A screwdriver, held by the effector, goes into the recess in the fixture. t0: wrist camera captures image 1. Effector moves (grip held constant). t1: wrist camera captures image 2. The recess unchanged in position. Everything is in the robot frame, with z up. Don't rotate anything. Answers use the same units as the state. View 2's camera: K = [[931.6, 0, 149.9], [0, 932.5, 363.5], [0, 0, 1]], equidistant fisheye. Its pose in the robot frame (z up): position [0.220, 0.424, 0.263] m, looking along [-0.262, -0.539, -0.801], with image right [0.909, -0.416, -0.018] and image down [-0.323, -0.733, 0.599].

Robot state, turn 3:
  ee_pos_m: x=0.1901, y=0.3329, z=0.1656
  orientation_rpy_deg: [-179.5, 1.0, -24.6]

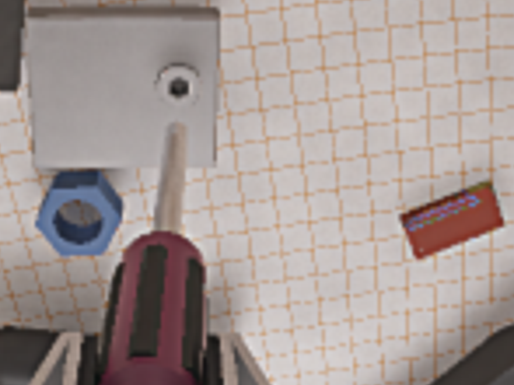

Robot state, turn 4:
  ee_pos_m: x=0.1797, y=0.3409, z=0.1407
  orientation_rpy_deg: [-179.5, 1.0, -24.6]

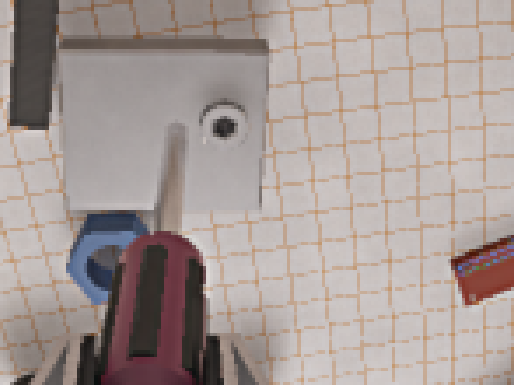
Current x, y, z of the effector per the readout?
x=0.1797, y=0.3409, z=0.1407

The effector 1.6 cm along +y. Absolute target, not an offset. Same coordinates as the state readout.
x=0.1797, y=0.3569, z=0.1407

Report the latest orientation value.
[-179.5, 1.0, -24.6]
